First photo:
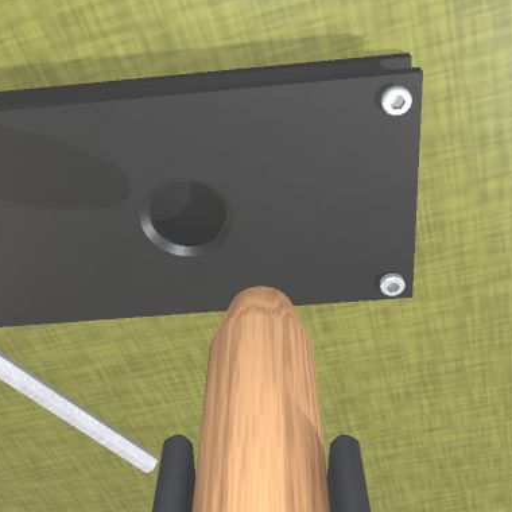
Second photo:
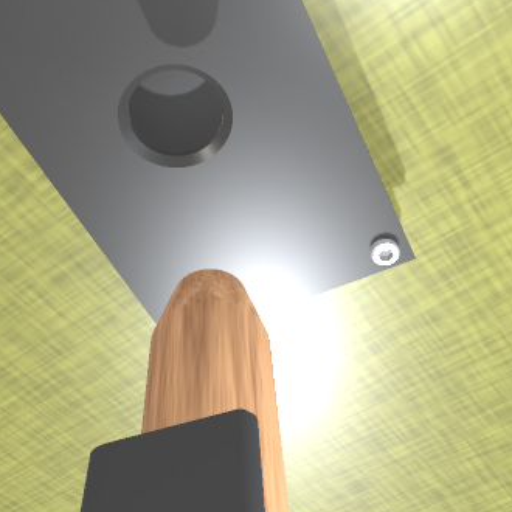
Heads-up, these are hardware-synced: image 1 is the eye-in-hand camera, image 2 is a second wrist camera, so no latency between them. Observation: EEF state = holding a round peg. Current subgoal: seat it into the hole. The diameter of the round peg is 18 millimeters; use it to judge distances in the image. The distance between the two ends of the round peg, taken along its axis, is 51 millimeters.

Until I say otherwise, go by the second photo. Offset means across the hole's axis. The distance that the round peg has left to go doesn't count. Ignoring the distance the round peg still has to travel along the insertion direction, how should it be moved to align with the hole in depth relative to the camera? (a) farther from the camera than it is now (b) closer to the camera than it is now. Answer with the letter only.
b
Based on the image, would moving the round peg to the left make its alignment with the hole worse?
No
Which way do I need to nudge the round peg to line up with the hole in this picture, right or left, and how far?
Left, 7.7 mm
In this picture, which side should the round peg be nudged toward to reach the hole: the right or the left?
It should be nudged toward the left.
